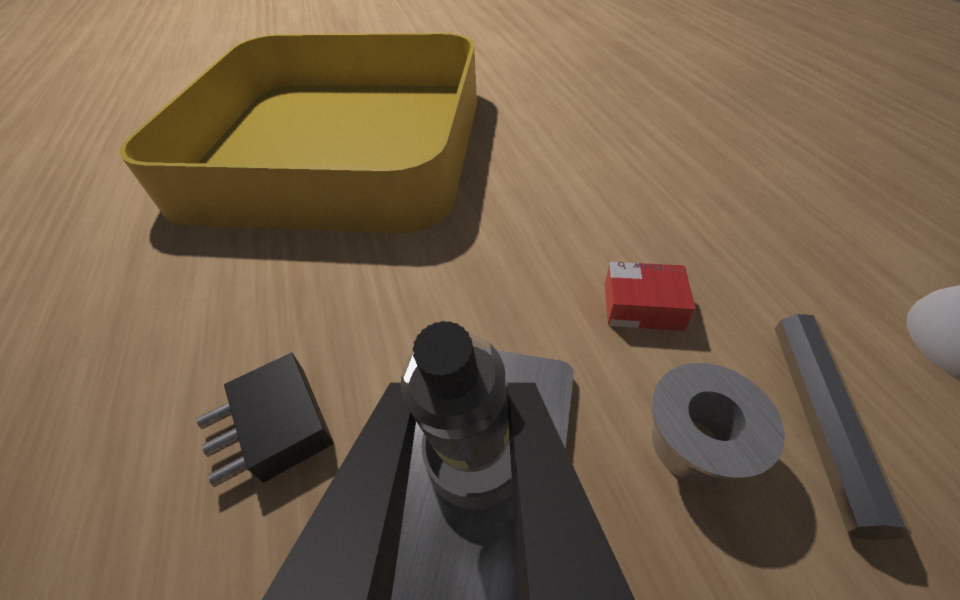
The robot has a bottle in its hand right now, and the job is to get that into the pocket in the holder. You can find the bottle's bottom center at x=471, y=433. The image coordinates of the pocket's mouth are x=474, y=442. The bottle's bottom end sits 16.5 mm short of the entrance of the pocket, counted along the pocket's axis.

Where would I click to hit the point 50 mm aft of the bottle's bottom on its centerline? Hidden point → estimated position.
x=446, y=357

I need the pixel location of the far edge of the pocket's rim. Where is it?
x=468, y=398

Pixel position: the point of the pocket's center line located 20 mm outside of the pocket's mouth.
x=470, y=413

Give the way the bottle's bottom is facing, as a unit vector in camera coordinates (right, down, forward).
[0.08, 0.53, 0.84]

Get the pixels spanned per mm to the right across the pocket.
3.2

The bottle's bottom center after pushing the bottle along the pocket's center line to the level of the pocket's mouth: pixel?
x=474, y=455

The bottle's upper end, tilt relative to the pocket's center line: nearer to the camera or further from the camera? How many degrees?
Nearer, 8 degrees

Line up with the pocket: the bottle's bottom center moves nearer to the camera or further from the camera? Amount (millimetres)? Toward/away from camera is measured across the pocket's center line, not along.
Further, 4 mm

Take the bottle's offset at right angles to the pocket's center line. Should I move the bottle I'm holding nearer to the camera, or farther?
I should move it farther.

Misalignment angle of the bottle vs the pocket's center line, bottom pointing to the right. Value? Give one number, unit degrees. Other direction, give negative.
3

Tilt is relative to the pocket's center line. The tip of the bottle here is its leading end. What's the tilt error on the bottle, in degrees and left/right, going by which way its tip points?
3° right
